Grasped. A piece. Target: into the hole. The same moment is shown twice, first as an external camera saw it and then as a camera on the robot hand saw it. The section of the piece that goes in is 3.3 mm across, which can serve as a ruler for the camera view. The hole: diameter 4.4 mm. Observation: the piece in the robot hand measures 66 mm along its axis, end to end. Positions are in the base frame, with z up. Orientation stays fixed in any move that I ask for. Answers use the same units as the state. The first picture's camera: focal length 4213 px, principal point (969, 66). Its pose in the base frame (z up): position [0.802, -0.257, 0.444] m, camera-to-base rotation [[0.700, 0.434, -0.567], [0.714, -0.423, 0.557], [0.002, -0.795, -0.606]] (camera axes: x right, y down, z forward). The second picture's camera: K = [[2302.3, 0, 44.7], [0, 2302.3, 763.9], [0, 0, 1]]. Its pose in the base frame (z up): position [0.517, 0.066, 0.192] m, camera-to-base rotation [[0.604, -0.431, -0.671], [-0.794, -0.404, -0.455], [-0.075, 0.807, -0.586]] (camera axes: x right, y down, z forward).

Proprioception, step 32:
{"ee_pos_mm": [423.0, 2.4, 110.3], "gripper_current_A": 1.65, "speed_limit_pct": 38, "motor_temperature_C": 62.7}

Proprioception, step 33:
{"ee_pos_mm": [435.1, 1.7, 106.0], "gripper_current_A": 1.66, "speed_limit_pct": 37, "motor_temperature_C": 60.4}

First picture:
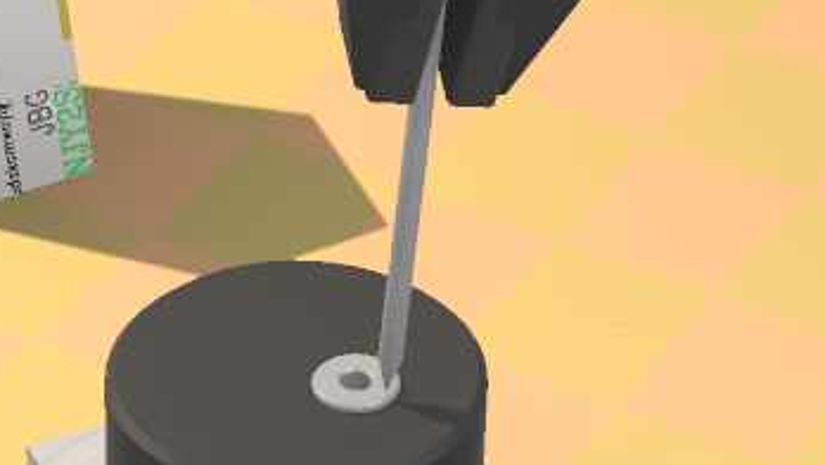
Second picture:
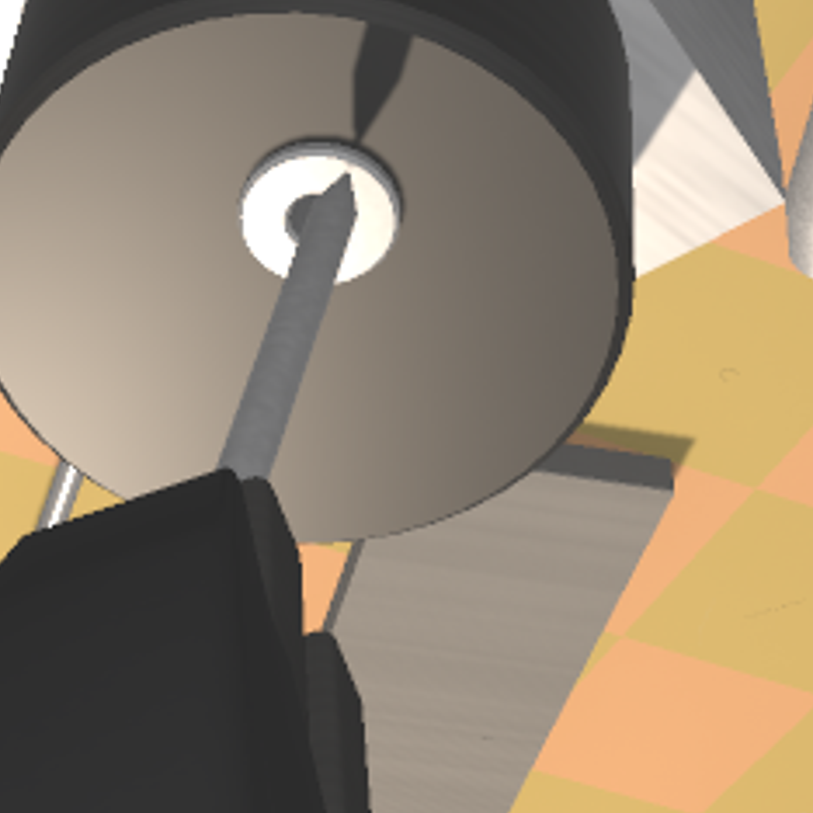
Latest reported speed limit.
37%
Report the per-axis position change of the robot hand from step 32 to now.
[12.1, -0.7, -4.3]
